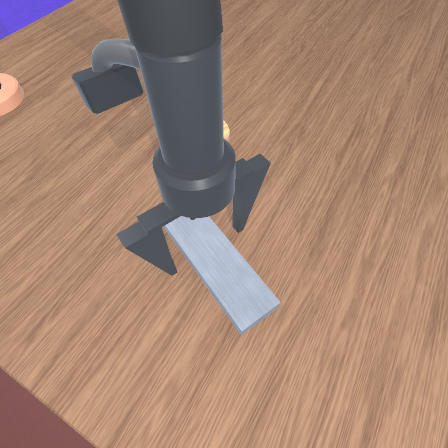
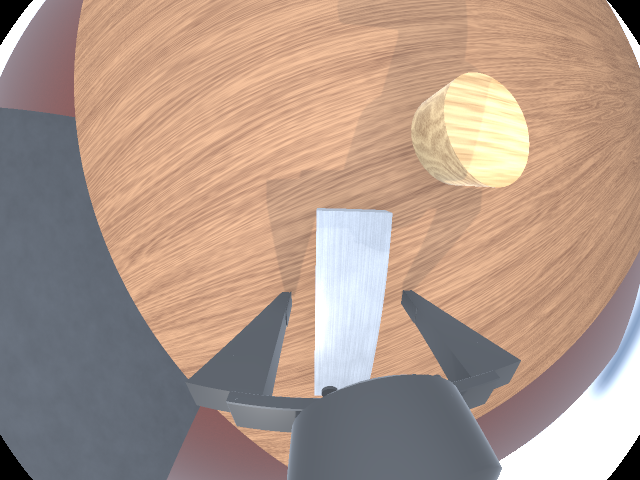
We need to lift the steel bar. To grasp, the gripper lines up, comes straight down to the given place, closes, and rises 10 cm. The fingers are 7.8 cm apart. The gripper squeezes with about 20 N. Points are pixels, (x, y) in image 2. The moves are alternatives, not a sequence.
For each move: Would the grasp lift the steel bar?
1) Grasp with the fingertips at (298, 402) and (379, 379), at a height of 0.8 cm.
No
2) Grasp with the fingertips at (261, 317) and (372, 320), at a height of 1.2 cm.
No
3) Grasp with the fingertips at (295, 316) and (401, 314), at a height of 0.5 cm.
Yes
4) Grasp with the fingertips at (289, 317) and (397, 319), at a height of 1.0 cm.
Yes
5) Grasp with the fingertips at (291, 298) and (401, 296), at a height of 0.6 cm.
Yes
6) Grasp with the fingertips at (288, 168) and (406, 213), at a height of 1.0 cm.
No
